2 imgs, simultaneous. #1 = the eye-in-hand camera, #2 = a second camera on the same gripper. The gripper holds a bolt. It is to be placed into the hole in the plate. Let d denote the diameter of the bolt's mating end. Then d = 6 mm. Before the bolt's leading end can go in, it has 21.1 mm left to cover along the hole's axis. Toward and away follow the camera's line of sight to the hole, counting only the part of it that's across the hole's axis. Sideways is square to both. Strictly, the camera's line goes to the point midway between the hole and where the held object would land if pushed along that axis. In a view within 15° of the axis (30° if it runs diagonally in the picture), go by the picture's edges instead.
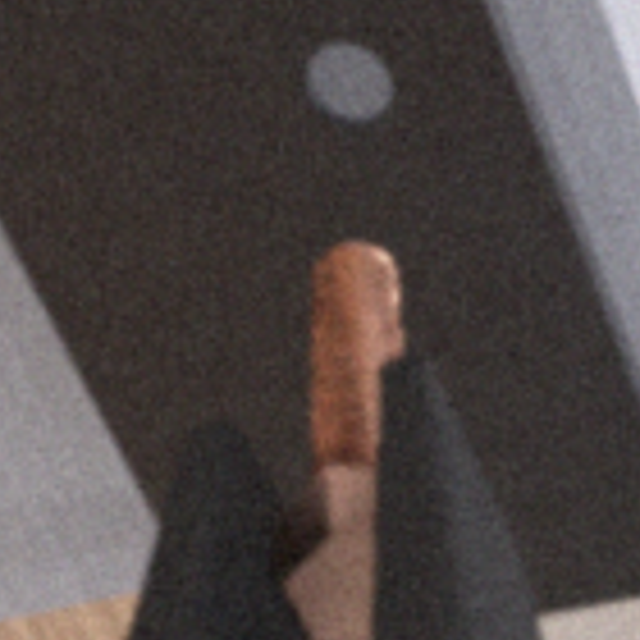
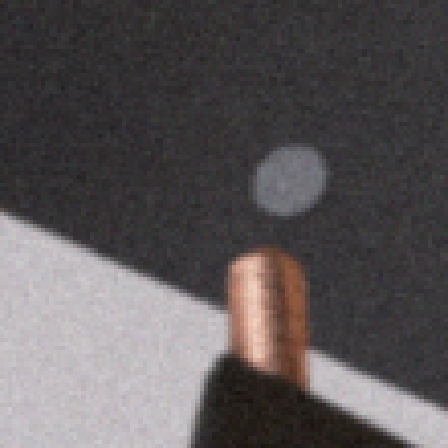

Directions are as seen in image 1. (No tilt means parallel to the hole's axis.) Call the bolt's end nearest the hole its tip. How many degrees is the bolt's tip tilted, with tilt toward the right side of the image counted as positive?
-13°
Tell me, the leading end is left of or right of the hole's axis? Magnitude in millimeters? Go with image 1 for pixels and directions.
right, 6.8 mm
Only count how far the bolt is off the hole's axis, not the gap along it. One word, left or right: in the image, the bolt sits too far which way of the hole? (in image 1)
right
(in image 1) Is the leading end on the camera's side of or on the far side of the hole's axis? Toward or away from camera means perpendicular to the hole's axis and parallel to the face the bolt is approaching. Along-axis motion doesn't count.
far side
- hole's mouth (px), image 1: (348, 86)
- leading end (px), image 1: (354, 278)
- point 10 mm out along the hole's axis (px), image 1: (315, 145)
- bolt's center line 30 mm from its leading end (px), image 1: (362, 531)
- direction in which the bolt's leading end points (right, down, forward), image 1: [-0.03, -0.64, 0.77]
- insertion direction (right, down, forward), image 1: [0.22, -0.62, 0.76]
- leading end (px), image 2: (266, 280)
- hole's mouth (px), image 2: (291, 183)
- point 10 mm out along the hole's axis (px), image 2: (318, 222)
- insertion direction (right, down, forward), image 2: [-0.24, -0.50, 0.83]
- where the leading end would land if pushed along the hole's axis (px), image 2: (213, 192)
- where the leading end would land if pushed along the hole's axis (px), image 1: (419, 143)
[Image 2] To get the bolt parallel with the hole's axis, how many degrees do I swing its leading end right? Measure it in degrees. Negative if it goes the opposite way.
-12
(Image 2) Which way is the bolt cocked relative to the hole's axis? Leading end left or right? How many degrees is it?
right, 12 deg
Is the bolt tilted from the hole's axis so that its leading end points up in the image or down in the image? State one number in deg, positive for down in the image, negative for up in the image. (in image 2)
-9
